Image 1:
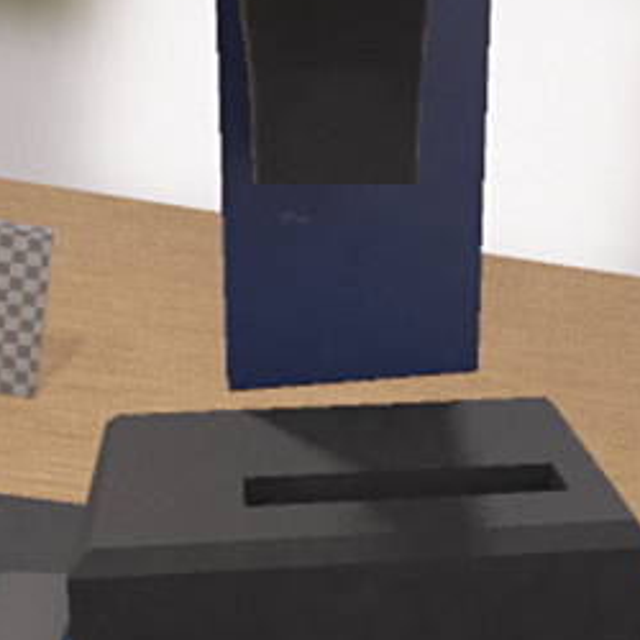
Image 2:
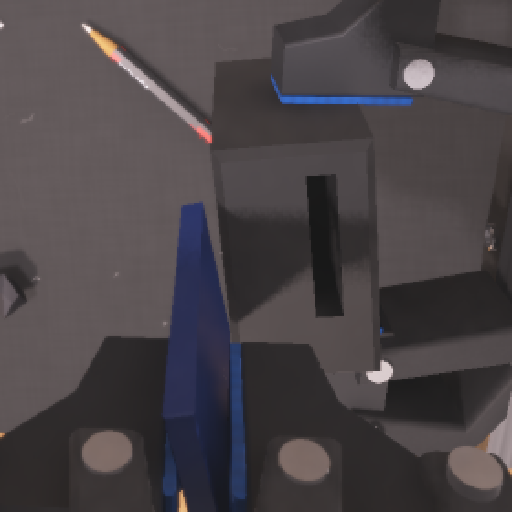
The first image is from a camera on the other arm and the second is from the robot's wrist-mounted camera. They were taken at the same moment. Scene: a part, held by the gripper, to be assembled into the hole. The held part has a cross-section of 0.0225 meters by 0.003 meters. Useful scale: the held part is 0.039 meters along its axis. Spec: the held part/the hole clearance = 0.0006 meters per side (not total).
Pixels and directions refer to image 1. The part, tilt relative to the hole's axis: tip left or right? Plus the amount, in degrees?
0°

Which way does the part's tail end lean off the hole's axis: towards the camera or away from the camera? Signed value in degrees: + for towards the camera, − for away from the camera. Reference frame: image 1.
+1

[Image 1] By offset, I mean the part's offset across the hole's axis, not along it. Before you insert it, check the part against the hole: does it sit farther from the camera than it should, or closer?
Farther

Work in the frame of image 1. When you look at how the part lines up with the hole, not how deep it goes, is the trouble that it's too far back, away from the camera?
Yes

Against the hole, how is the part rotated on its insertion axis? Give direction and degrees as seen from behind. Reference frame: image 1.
Anticlockwise 5°

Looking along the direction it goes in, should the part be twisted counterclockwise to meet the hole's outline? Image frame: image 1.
No.

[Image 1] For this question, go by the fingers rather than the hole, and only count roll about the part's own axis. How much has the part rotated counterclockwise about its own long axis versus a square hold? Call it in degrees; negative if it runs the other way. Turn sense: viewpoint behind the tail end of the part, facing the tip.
+11
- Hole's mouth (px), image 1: (404, 483)
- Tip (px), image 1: (352, 376)
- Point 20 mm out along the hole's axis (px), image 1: (410, 221)
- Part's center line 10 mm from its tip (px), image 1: (353, 270)
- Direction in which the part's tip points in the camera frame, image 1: [0.00, 0.97, 0.26]
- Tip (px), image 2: (206, 270)
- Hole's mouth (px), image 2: (325, 248)
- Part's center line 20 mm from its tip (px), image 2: (204, 367)
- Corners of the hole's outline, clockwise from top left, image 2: (306, 176), (336, 173), (344, 316), (315, 317)
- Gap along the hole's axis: 1.0 mm
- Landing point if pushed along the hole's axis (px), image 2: (207, 266)
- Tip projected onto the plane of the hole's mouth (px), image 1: (352, 386)

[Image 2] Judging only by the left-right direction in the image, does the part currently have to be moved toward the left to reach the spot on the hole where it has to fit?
No

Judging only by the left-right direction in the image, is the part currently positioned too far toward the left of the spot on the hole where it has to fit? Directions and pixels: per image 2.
Yes
